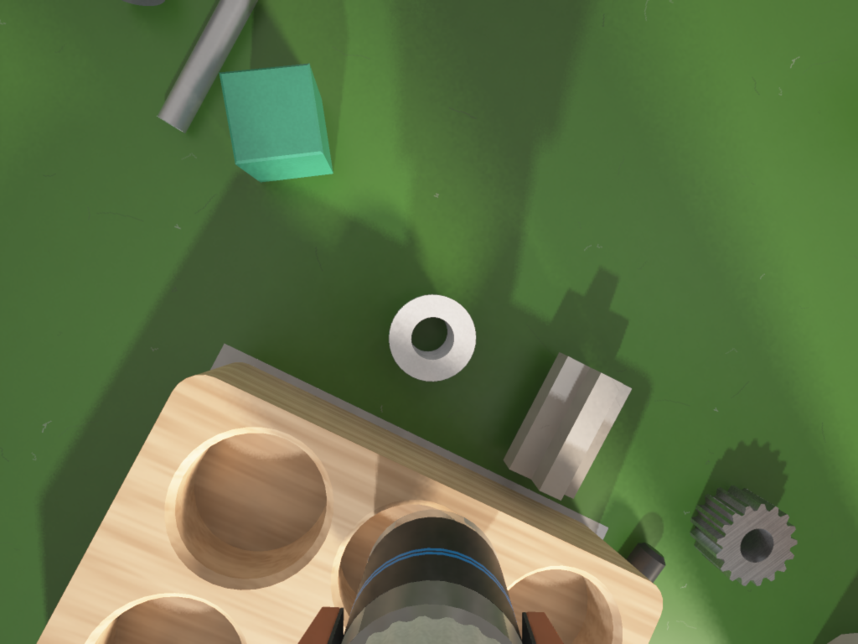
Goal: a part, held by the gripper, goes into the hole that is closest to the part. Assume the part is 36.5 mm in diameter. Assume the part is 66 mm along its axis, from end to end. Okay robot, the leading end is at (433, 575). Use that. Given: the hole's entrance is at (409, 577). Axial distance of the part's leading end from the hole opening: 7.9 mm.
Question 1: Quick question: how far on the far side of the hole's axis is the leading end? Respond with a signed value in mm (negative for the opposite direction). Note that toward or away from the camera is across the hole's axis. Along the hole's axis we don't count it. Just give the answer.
-2.5
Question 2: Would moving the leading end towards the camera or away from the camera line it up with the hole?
Away
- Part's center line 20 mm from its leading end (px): (432, 614)
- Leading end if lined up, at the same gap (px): (412, 591)
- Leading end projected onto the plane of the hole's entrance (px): (428, 561)
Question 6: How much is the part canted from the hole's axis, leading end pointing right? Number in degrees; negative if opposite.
+8.7
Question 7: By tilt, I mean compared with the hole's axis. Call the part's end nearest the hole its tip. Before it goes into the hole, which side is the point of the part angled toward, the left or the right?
It's angled toward the right.
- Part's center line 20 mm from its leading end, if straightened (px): (447, 617)
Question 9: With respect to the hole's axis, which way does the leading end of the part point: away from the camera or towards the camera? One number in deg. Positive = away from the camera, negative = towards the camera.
+5.0
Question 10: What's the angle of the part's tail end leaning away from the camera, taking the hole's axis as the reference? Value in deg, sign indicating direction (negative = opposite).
-5.0
